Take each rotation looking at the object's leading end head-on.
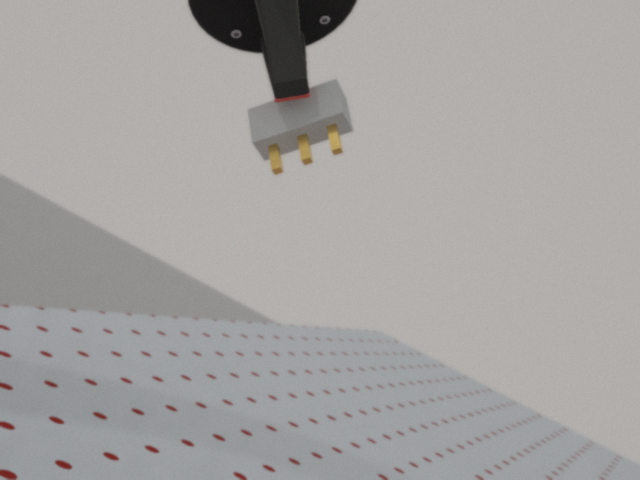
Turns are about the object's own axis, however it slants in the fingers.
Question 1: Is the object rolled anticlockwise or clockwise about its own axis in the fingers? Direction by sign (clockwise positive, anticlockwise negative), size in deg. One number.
-15
